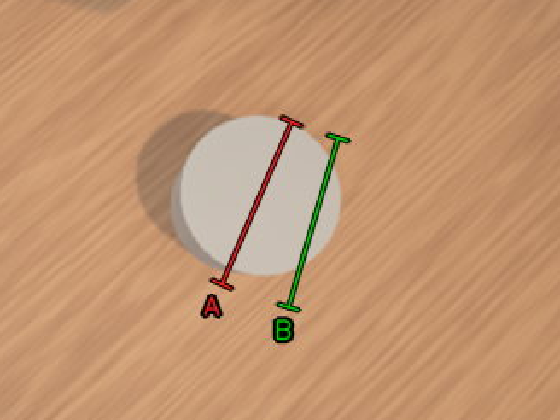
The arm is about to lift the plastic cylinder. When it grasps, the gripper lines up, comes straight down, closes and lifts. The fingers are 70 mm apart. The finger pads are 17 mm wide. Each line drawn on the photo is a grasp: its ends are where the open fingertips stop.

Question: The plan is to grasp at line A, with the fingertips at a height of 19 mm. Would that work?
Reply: Yes.
